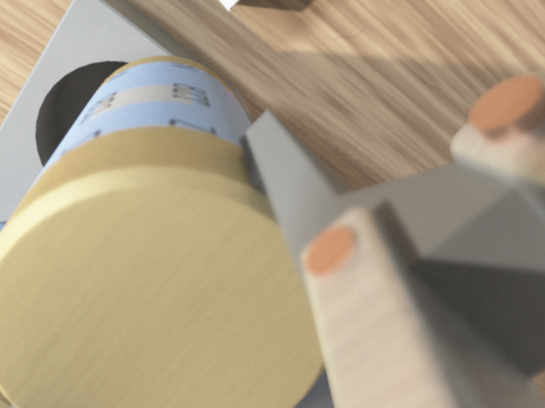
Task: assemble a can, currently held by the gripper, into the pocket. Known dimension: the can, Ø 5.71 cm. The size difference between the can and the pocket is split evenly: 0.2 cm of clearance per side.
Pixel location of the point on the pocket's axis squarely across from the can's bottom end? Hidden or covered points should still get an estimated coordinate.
[116, 153]
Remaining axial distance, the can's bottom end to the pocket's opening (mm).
7.2 mm
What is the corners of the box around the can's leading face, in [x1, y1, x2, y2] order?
[91, 61, 239, 206]
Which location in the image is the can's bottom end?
[166, 139]
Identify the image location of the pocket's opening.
[119, 146]
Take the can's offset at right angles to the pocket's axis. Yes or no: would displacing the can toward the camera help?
No
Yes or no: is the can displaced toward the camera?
Yes
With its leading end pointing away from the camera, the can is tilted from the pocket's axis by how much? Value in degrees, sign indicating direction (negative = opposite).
3.2
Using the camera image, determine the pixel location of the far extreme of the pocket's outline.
[107, 216]
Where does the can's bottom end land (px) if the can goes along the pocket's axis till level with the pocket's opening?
[166, 132]
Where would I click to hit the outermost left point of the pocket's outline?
[35, 128]
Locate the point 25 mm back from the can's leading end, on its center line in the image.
[165, 162]
